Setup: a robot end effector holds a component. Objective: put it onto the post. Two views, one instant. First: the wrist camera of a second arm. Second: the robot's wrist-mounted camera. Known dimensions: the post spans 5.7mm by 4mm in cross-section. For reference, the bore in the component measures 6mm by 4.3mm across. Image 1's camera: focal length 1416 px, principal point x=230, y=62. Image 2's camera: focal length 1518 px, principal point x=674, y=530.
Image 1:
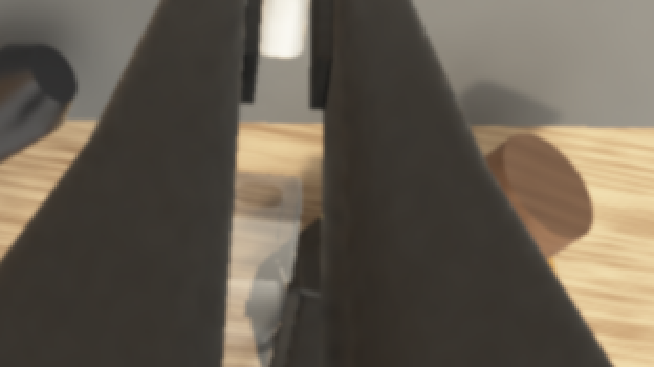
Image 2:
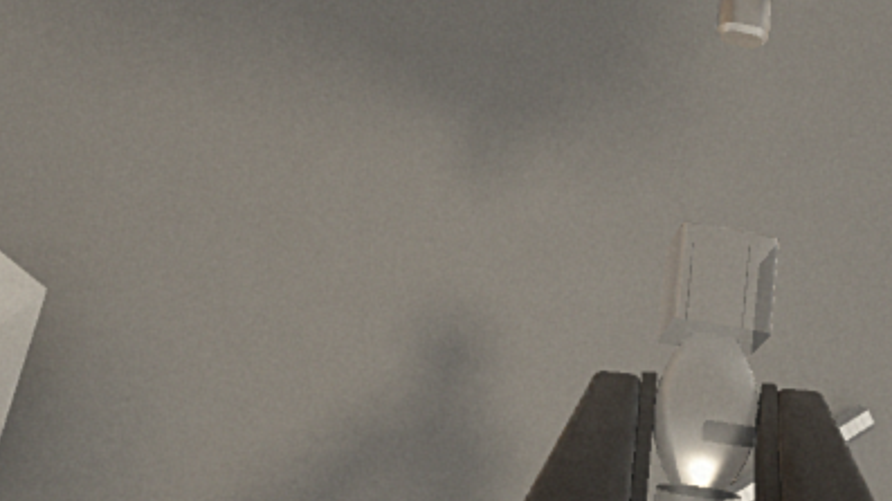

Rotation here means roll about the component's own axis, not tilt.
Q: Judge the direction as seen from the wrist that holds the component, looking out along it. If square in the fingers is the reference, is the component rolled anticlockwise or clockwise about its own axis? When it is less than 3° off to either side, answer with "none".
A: Clockwise
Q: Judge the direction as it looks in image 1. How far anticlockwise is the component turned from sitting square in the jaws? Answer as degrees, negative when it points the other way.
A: 10
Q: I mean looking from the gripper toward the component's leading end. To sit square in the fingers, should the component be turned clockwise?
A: No
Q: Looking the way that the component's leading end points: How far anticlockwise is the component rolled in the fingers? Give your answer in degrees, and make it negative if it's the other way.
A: -10
